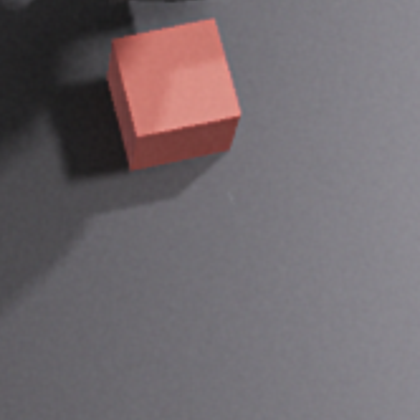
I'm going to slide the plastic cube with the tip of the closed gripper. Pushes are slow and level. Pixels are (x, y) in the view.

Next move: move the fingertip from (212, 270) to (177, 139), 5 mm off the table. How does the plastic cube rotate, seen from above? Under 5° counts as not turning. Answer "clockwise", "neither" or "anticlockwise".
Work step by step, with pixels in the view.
In the view, it goes mostly up.
The center of mass is at (172, 95). Projected to the push's height, it's at (169, 105).
The push's line passes through the center of mass.
Pushing up, through the center of mass, slides it with almost no turn.
Answer: neither
